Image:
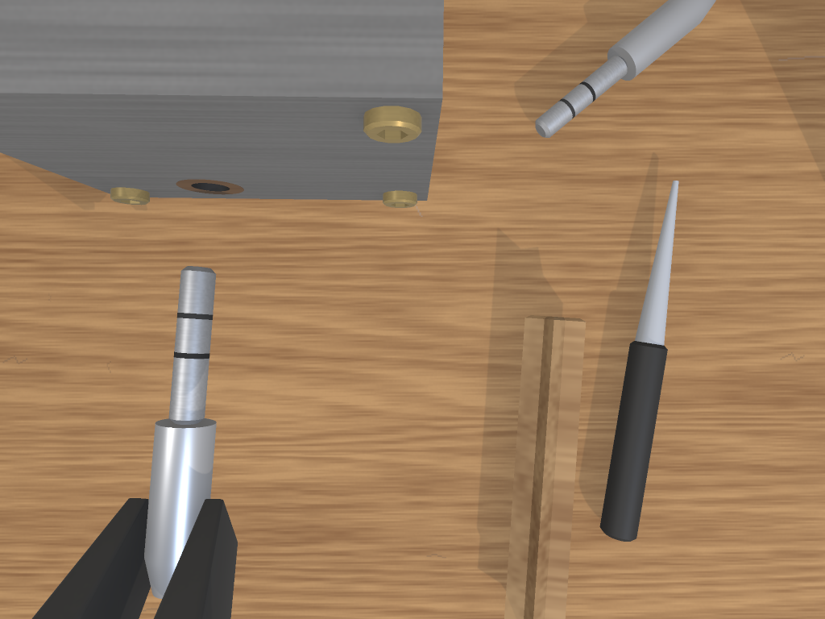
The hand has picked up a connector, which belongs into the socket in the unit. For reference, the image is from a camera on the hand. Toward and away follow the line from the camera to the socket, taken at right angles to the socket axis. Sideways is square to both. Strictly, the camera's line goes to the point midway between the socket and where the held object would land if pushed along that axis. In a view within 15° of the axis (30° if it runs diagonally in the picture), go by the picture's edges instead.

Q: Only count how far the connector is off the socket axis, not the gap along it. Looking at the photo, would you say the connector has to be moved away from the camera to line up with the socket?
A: No
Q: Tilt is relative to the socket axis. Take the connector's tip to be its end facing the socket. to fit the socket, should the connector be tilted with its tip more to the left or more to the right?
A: left
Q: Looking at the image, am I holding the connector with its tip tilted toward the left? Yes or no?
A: No
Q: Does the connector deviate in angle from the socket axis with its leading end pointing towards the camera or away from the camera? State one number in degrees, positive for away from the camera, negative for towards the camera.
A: 1
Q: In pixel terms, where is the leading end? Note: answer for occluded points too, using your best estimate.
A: [199, 267]
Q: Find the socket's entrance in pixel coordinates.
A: [210, 187]
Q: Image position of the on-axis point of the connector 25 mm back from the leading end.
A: [188, 396]
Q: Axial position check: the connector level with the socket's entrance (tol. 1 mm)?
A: No
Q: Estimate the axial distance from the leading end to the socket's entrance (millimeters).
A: 15
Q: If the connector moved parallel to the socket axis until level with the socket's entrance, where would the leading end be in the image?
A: [199, 191]
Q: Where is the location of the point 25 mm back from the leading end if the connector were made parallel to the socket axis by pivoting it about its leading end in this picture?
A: [197, 395]
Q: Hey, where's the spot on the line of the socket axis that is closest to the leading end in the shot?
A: [210, 266]
